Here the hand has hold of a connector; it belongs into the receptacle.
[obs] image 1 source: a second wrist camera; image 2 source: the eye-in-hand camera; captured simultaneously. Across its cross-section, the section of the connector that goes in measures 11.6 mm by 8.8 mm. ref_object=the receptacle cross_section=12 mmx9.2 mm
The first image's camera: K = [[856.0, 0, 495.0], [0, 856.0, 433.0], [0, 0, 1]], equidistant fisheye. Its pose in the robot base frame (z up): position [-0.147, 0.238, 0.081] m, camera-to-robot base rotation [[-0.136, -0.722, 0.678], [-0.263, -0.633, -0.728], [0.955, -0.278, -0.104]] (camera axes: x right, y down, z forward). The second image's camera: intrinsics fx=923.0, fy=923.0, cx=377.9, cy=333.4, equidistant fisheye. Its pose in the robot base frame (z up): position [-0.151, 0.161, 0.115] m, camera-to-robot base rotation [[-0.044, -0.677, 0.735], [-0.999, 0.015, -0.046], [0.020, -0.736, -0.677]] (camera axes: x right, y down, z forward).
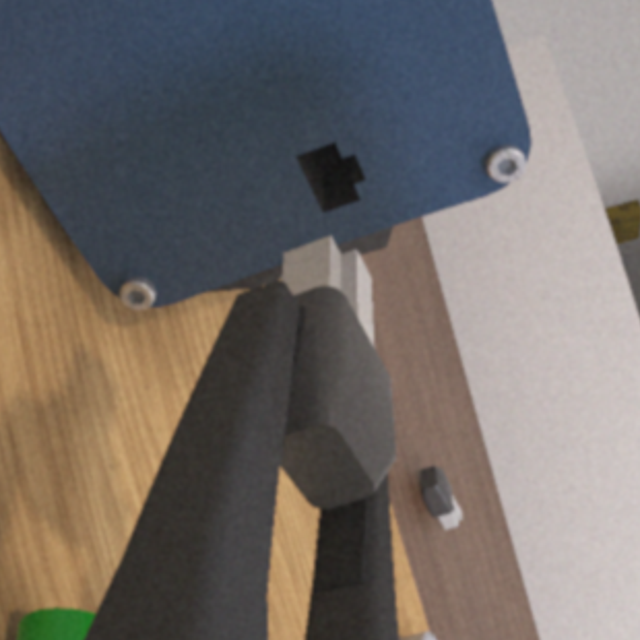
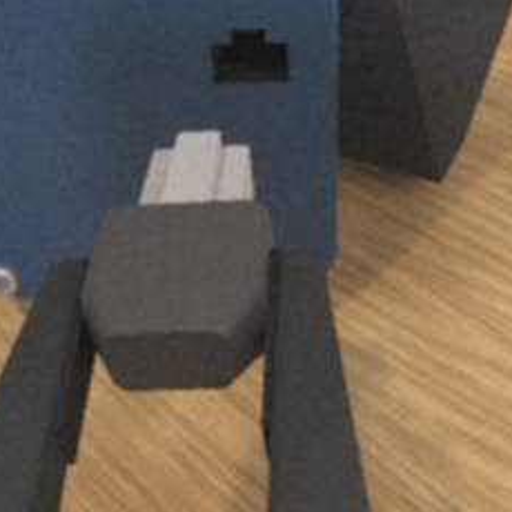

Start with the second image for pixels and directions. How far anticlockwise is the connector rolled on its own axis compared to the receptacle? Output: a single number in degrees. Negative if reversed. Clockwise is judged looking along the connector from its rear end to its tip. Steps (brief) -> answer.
Across its tip, its midline runs from (158, 171) to (250, 167)
Matched to the receptacle, that would run from (158, 170) to (251, 168)
So it's rolled about 1° anticlockwise
Answer: 1
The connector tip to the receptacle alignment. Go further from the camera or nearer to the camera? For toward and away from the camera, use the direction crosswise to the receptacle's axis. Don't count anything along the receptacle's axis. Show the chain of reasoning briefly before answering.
The second image: tip at (204, 169), receptacle at (249, 63)
The first image: tip at (325, 276), receptacle at (328, 178)
Let g be the gap along the axis, d the offset away from the second image's camera, and s the offset to the right in the second image
s ≈ -3.5 mm
In the second image it looks 13.8 mm out along the axis: 0.44 g + 0.9 d + 0.02 s = 13.8
In the first image it looks 0.1 mm across the axis (right is positive): -0.98 d + 0.19 s = 0.1
Solving: g = 33.1 mm, d = -0.8 mm
Answer: Further
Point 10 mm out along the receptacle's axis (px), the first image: (327, 209)
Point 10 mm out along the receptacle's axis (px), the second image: (244, 93)
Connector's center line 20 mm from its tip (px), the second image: (184, 270)
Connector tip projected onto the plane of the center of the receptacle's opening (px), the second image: (228, 55)
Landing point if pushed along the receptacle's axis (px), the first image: (329, 159)
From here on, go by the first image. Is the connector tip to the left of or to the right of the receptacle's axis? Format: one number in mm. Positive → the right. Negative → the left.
0.1
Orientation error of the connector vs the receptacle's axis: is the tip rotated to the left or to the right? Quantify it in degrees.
0°
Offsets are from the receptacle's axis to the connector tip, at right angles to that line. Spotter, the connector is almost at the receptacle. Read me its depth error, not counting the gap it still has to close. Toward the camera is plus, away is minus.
+3.5 mm
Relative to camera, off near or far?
Near
